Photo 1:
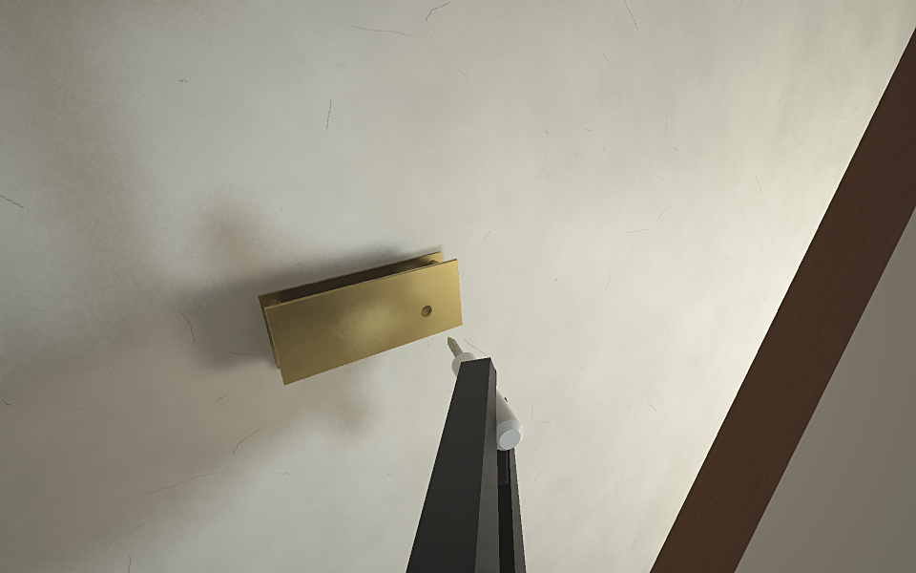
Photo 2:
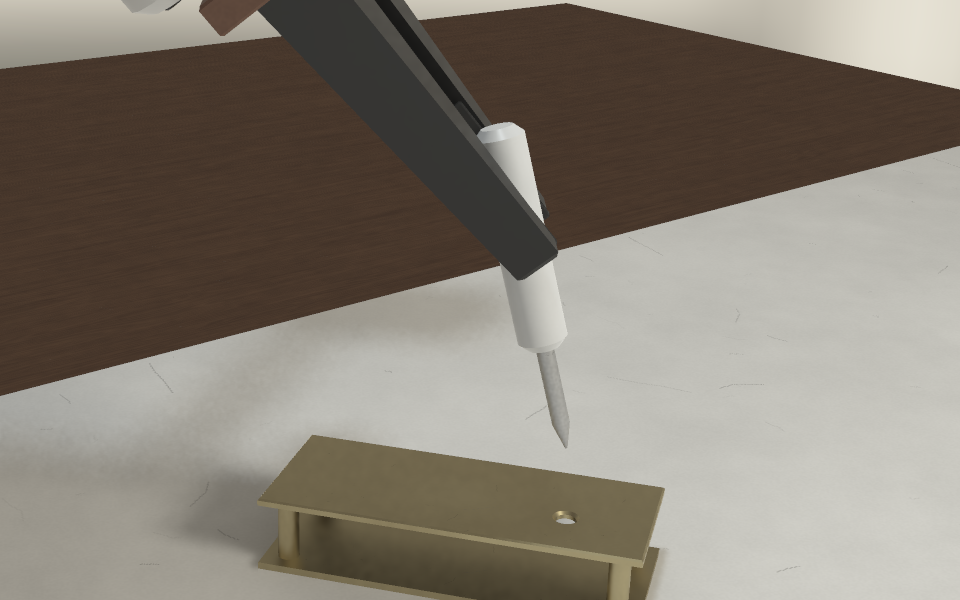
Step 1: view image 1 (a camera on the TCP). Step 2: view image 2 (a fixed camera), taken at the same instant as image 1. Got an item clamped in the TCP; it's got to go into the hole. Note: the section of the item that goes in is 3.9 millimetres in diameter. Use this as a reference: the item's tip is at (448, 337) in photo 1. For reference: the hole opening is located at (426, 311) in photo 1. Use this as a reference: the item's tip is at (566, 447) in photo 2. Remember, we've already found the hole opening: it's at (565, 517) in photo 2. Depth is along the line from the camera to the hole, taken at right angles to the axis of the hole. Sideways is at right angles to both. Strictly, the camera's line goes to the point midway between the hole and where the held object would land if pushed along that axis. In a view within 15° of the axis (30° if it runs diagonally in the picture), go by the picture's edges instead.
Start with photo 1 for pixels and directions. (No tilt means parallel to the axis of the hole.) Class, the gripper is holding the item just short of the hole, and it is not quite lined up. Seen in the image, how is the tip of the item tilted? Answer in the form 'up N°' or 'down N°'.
up 11°
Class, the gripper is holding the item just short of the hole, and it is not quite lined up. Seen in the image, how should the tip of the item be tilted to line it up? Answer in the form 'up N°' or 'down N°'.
down 11°
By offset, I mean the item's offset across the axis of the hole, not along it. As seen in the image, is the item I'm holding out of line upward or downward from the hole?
downward
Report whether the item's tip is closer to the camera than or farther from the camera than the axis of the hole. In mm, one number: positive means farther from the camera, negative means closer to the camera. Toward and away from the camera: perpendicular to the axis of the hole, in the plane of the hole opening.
+4
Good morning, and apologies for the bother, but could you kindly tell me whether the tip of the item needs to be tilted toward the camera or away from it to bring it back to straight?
Toward
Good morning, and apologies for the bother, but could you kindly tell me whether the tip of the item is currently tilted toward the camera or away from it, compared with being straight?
Away
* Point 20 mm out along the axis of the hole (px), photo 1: (446, 325)
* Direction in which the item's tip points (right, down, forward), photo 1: [-0.27, -0.32, 0.91]
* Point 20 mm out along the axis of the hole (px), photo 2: (571, 437)
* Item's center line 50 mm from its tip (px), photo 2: (519, 230)
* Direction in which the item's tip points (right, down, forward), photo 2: [0.21, 0.94, 0.28]
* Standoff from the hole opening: 20 mm
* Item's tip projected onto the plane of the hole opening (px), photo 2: (560, 529)
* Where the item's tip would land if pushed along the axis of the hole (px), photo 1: (427, 322)
